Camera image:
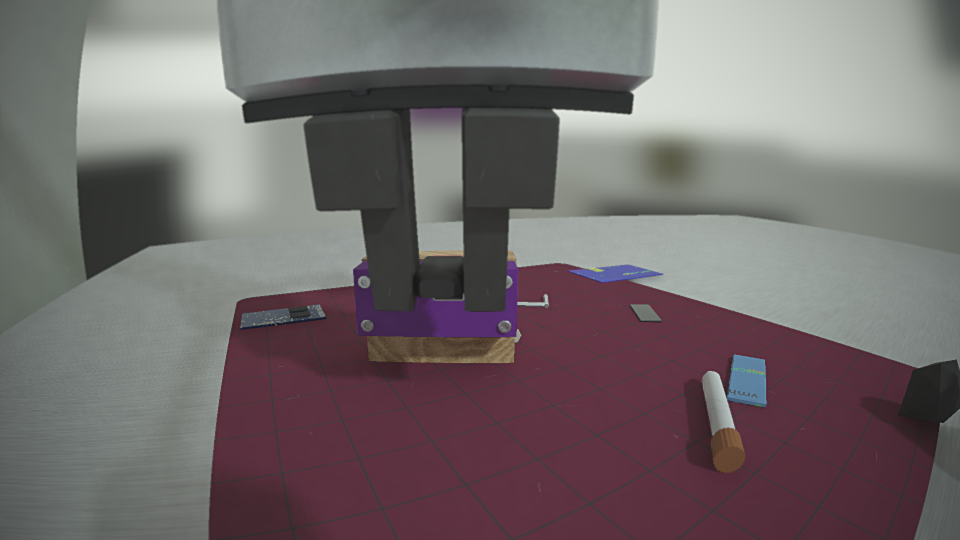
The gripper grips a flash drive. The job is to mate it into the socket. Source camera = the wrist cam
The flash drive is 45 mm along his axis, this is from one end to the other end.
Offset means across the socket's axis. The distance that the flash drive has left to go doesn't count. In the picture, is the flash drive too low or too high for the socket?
It's too high in the picture.

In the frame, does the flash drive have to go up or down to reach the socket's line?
It has to go down in the frame.

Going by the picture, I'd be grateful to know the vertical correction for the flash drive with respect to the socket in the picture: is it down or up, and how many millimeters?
Down, 16.7 mm
